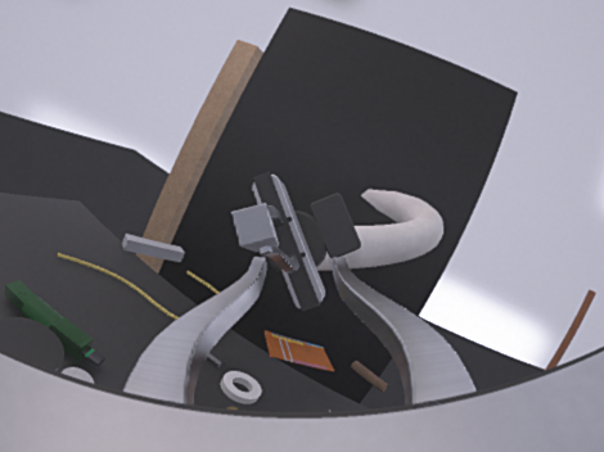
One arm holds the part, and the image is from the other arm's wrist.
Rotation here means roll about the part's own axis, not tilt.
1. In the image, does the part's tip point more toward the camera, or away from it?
toward
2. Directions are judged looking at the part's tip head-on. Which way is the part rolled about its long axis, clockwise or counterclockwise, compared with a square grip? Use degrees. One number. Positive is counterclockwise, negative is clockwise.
-4.5
